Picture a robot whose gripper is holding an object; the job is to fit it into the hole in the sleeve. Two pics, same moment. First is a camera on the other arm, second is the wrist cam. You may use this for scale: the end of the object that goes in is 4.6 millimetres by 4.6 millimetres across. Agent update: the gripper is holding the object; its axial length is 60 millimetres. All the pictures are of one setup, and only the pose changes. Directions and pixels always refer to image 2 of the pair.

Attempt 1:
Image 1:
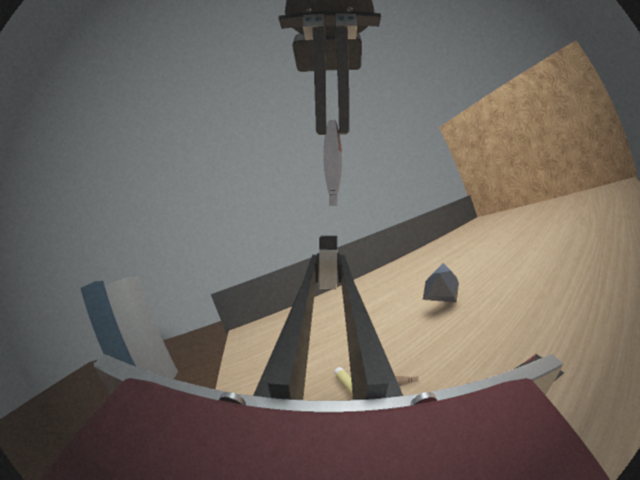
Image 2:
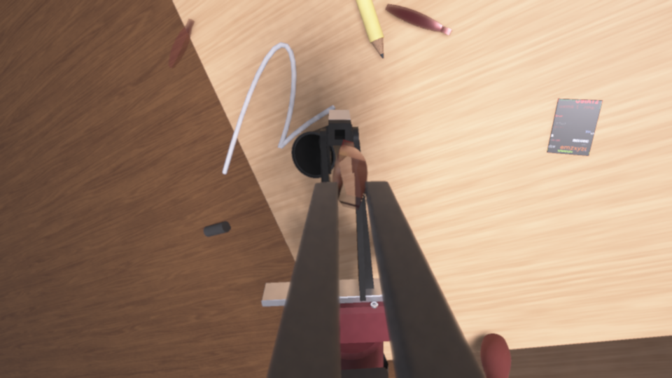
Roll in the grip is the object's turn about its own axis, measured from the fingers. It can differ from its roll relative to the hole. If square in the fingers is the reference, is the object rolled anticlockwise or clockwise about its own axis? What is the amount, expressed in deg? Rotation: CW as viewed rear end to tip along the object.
Clockwise, 17 degrees
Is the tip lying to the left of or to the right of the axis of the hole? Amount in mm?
Right, 3 mm
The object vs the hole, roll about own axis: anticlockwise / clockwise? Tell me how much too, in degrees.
Clockwise, 15 degrees
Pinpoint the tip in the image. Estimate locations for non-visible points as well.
[346, 145]

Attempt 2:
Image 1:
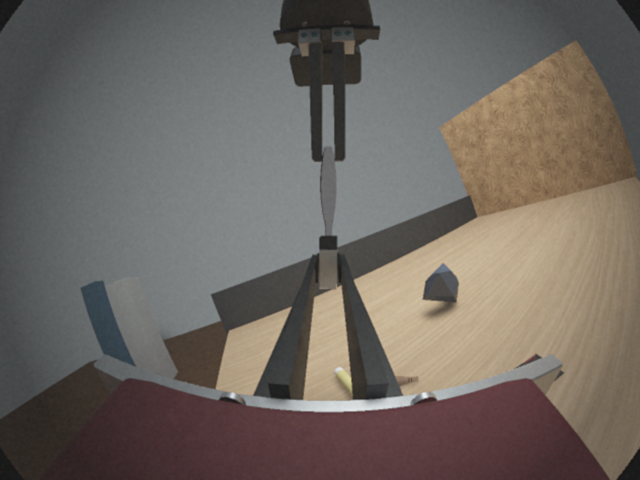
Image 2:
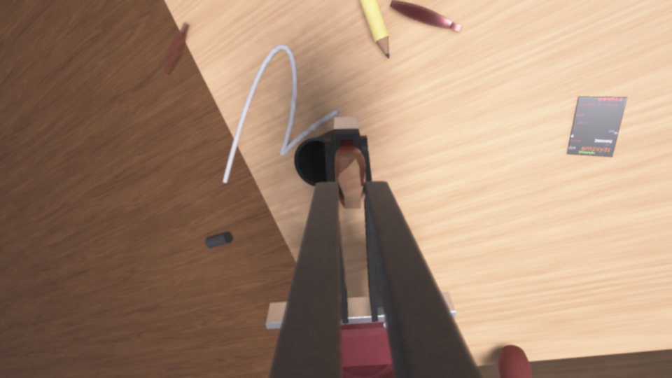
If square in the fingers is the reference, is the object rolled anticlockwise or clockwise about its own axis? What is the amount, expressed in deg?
0 degrees
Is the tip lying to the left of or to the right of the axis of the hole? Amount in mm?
0 mm
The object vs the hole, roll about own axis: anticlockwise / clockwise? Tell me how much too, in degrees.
0 degrees
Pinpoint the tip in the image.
[347, 145]

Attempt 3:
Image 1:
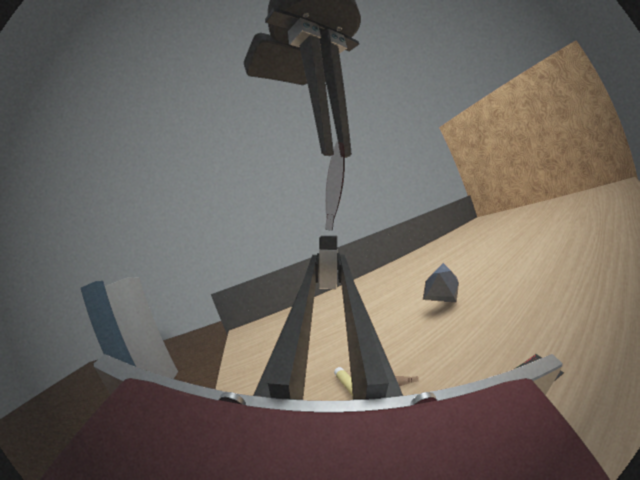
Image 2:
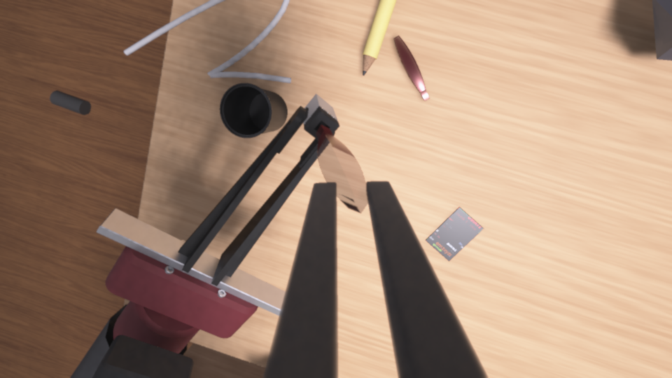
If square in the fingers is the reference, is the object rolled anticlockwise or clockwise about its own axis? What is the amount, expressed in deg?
Clockwise, 33 degrees
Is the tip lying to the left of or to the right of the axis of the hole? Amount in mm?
0 mm
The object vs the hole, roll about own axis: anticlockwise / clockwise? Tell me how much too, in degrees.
Anticlockwise, 10 degrees
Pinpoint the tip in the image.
[322, 131]

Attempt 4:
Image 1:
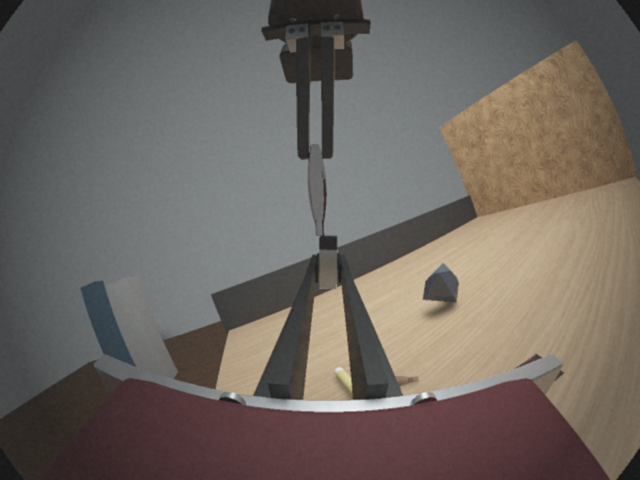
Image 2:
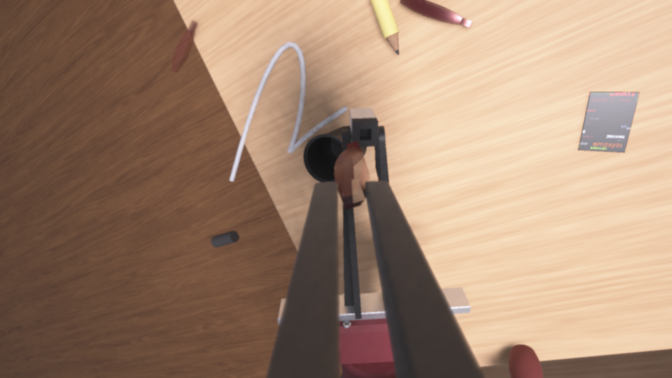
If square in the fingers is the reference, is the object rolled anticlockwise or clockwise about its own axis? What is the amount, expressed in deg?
Anticlockwise, 18 degrees
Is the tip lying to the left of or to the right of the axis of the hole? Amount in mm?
Left, 6 mm
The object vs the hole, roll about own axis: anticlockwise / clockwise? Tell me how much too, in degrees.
Anticlockwise, 18 degrees
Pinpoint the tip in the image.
[353, 147]
